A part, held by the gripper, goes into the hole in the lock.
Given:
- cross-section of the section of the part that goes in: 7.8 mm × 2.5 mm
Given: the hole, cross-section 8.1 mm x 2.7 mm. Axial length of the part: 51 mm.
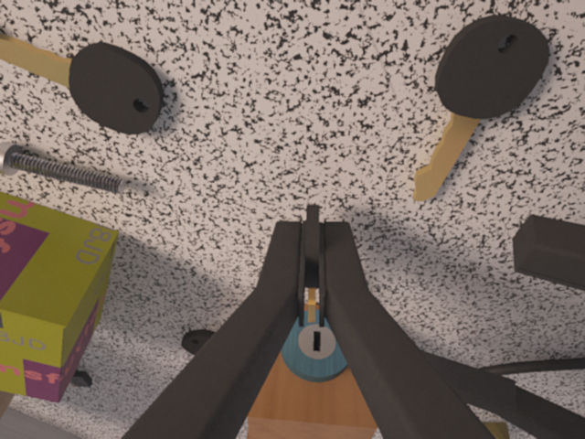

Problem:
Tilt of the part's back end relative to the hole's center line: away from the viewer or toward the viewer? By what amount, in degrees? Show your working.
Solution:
If it were straight, the part would be seen about 32° from end-on
It's seen about 30° from end-on
Its back end leans 32 - 30 = 2° toward the viewer, so its leading end points away from the viewer
Answer: Toward, 2°
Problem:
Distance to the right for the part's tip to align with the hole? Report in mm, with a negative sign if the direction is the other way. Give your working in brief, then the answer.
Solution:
Leading end at x=311, y=319, hole at x=316, y=341
Gap along the axis ≈ 10.6 mm
Pushed straight in, it lands at x=309, y=334
Its miss has a component of 8.7 px to the left
Scale that way ≈ 2.72 px/mm
Offset = 8.7 / 2.72 = 3.2 mm
Answer: 3.2
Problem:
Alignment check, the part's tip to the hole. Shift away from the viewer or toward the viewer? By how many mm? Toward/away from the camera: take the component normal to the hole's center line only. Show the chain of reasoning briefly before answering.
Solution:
Leading end at x=311, y=319, hole at x=316, y=341
Gap along the axis ≈ 10.6 mm
Pushed straight in, it lands at x=309, y=334
Its miss has a component of 4.9 px away from the viewer
Scale that way ≈ 2.46 px/mm
Offset = 4.9 / 2.46 = 2.0 mm
Answer: Toward, 2.0 mm
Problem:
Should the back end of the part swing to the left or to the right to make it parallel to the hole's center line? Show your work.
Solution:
Leading end at x=311, y=319
50 mm back along its center line: x=312, y=220
If it were straight, that would be at x=327, y=217
The difference has a component of 13.7 px to the left
At about 3.83 px/mm, that's 13.7 / 3.83 = 3.6 mm
Its back end leans asin(3.6 / 50) = 4° that way, so its leading end points to the right
Answer: Right
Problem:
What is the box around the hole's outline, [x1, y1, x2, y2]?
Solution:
[312, 330, 320, 351]
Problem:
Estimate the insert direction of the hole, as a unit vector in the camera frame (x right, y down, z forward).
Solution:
[-0.05, 0.72, 0.70]
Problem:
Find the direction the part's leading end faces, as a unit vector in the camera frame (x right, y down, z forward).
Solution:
[0.03, 0.70, 0.71]
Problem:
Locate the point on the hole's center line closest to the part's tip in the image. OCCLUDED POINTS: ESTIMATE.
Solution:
x=319, y=326
